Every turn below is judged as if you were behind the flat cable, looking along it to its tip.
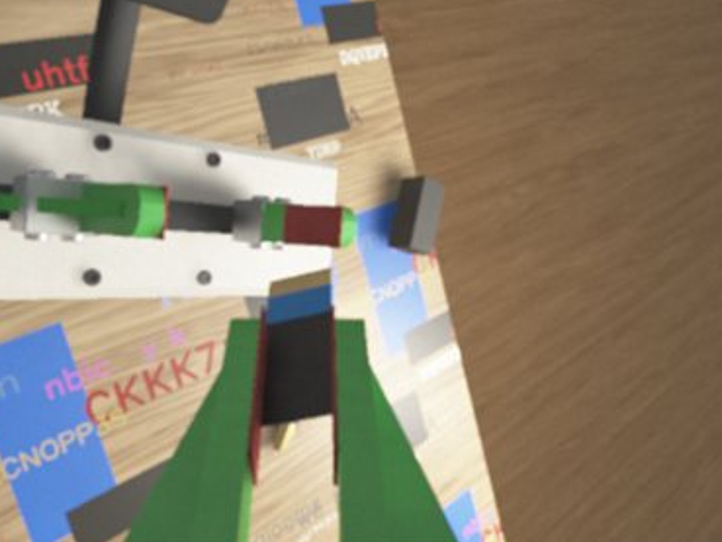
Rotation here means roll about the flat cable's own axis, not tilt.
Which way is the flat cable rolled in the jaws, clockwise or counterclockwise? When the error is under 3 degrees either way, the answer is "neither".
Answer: counterclockwise
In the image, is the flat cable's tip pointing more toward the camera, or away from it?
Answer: away
